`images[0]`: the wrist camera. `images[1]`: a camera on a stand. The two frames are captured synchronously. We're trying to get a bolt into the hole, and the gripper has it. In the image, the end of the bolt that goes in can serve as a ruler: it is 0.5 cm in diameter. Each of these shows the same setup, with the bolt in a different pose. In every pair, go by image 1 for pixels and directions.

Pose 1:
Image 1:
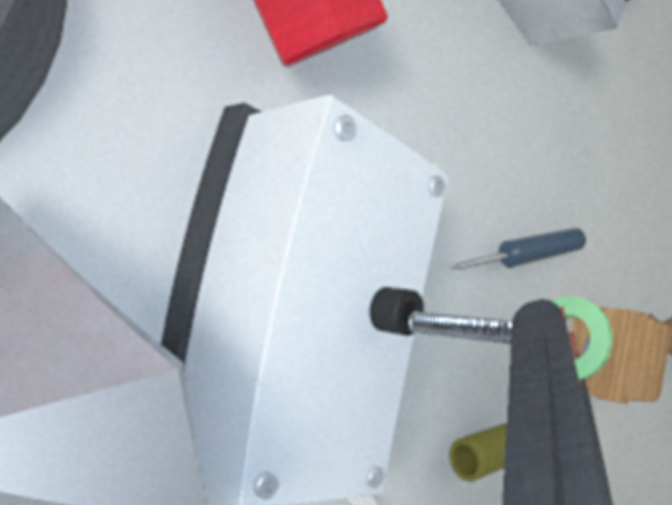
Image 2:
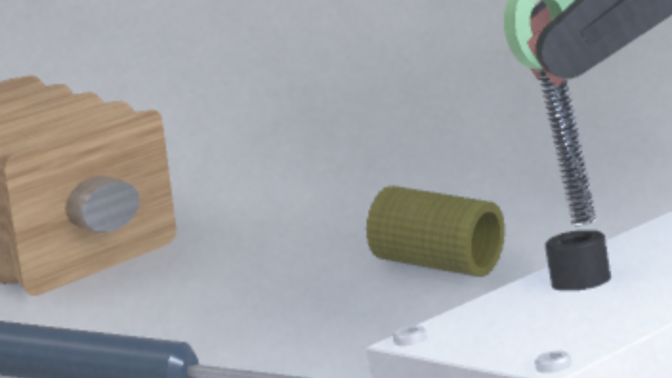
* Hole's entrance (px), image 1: (411, 313)

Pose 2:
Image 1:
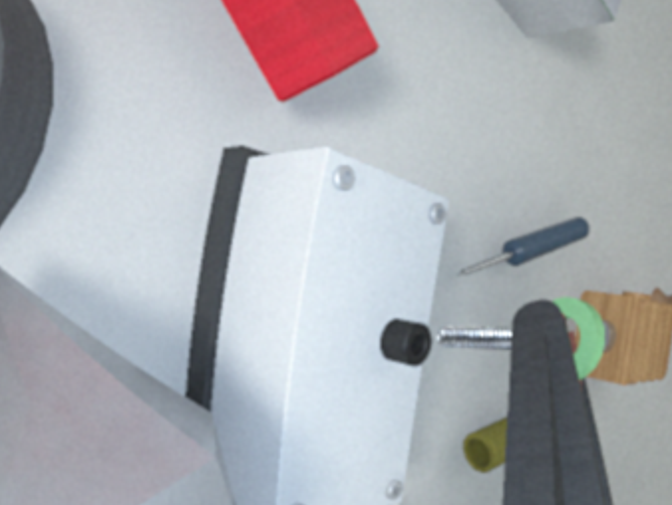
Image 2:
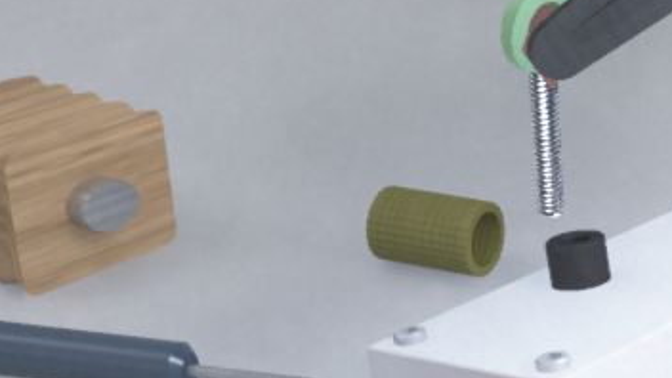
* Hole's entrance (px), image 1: (419, 345)

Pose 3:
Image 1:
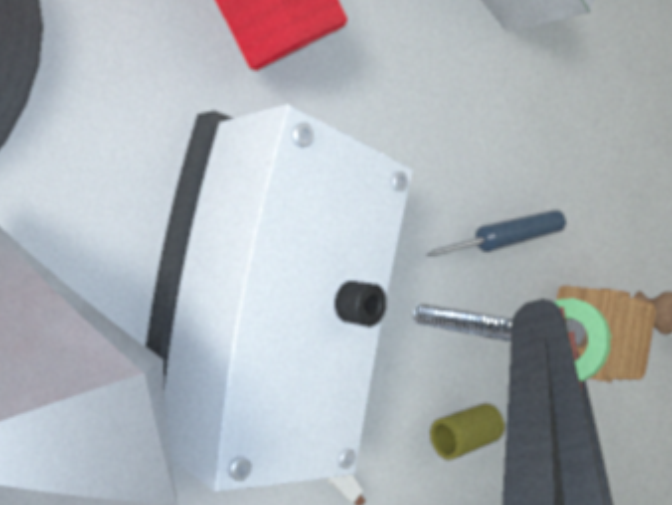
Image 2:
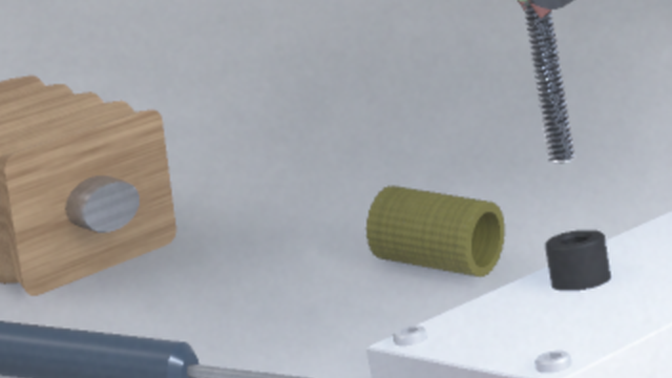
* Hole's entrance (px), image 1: (373, 305)

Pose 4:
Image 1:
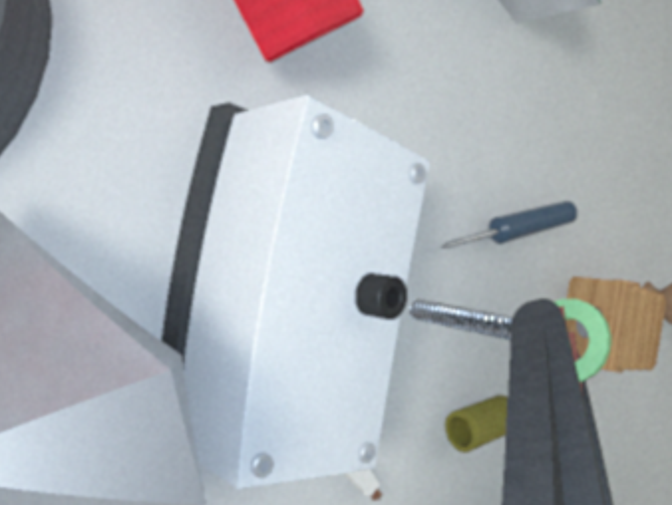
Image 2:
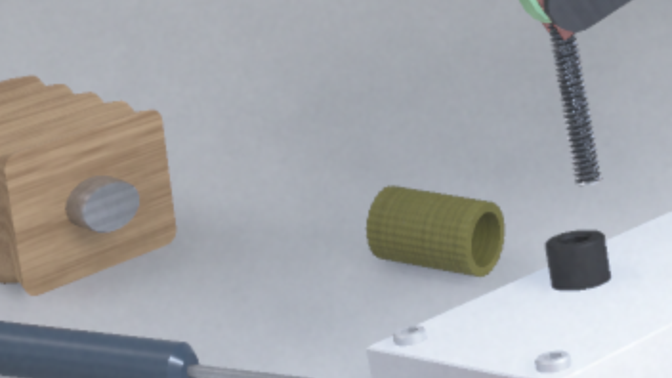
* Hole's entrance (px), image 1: (394, 298)

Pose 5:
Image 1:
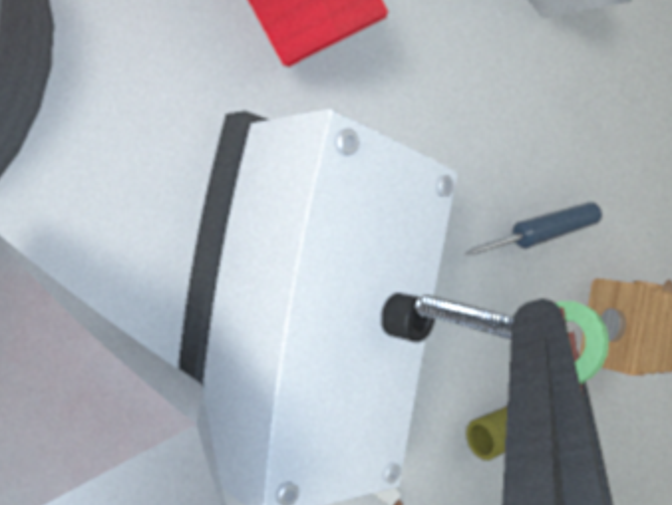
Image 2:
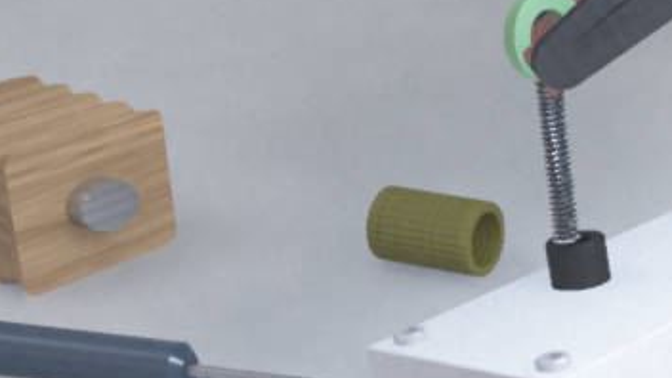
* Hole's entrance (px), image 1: (421, 320)
